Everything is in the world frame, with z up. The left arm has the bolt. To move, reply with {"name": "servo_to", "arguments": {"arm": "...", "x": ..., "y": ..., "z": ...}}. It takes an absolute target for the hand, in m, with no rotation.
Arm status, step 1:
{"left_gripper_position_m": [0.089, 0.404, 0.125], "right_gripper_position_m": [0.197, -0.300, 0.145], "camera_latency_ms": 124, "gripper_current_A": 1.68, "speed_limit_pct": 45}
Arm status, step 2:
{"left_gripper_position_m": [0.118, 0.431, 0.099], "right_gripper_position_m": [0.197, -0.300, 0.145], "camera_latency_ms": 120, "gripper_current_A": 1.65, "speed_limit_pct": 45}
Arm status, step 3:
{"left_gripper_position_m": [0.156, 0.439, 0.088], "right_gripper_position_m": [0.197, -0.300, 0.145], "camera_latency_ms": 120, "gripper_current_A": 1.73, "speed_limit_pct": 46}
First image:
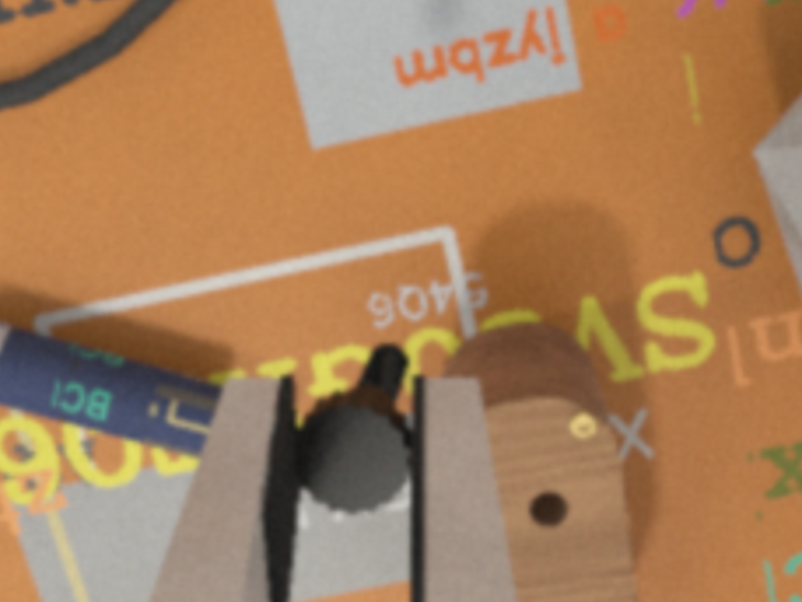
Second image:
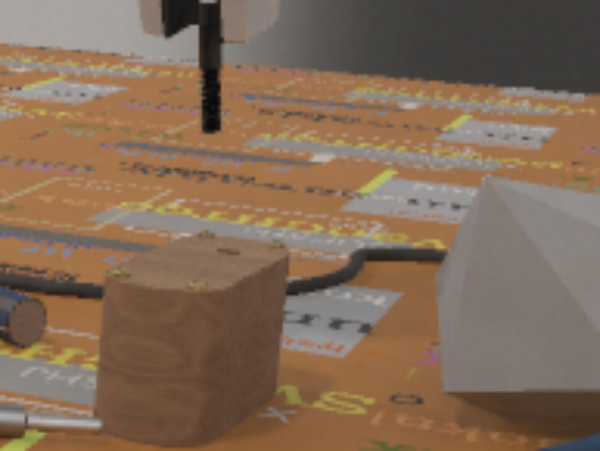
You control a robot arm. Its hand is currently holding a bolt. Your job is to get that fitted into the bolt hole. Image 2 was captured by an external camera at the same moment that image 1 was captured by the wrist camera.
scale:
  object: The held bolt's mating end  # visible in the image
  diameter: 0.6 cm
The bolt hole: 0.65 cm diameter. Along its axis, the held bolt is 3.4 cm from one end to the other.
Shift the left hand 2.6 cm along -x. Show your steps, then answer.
Now at [0.156, 0.439, 0.088]
Move by [-0.026, 0.000, 0.000]
x: 0.156 - 0.026 = 0.130
y: 0.439 + 0.000 = 0.439
z: 0.088 + 0.000 = 0.088
Answer: {"name": "servo_to", "arguments": {"arm": "left", "x": 0.130, "y": 0.439, "z": 0.088}}
